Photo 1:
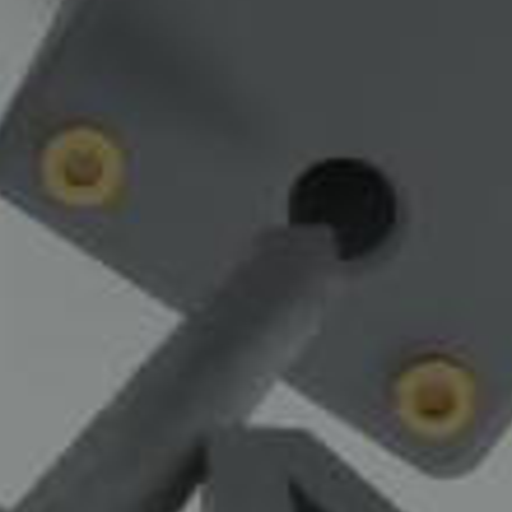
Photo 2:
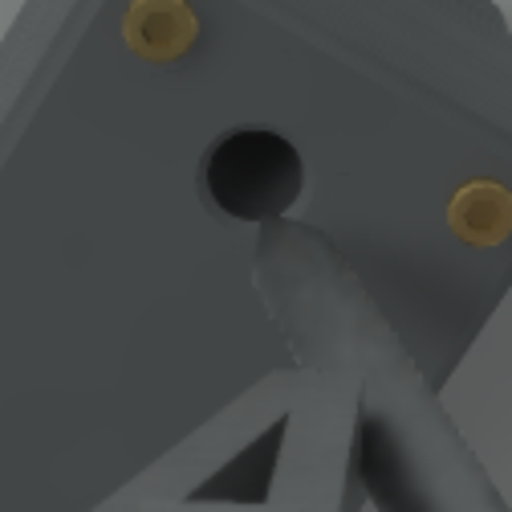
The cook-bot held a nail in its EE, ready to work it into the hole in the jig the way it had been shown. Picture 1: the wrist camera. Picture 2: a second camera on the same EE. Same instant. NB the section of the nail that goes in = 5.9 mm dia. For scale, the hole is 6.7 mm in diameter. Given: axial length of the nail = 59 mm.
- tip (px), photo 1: [327, 230]
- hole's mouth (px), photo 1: [341, 213]
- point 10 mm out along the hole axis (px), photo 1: [335, 268]
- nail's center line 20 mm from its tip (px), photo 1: [237, 340]
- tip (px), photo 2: [267, 218]
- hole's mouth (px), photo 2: [255, 179]
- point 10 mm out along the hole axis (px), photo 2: [257, 230]
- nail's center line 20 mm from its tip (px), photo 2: [338, 337]
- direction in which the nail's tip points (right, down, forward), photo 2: [-0.31, -0.32, 0.89]
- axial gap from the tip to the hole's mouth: 5.7 mm
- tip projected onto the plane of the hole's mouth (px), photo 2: [265, 189]
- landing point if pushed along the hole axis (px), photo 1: [330, 200]
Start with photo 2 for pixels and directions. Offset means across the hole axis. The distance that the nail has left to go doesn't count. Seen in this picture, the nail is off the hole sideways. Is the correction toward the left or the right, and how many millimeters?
Toward the left, 0.7 mm
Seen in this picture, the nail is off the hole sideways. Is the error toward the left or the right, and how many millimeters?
Toward the right, 0.7 mm
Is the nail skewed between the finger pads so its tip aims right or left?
left
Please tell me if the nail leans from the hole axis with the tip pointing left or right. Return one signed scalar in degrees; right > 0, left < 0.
-11
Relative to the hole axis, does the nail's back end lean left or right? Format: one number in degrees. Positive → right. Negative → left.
11
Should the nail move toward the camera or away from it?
toward
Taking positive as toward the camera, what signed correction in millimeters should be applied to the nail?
+0.8 mm
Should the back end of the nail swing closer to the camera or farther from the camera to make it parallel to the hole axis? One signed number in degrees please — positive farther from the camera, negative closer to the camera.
-1
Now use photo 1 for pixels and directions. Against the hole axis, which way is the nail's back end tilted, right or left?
left
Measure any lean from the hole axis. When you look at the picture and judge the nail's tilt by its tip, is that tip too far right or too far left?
The tip is too far right.
